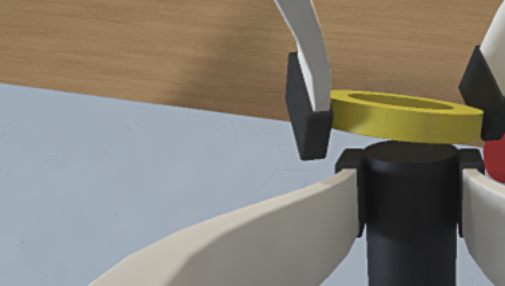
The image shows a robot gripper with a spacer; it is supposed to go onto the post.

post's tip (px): [410, 150]
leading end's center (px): [398, 128]
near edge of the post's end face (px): [411, 163]
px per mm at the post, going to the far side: 1.0
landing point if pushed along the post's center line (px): [398, 150]
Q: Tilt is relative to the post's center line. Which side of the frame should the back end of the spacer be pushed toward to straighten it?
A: Left
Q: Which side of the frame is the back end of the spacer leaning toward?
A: Right
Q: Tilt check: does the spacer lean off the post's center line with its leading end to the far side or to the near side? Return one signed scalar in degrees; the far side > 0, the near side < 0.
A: -5.1
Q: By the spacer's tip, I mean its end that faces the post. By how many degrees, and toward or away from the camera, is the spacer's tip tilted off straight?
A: 5.1 degrees, toward the camera.
